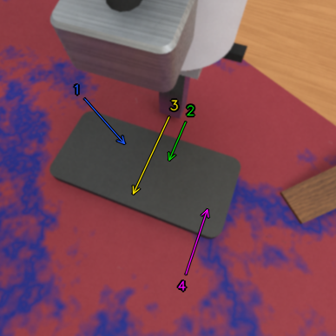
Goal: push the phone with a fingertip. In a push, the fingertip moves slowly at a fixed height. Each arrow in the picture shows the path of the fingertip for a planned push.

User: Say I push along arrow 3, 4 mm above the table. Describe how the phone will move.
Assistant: It slides along with almost no turn.
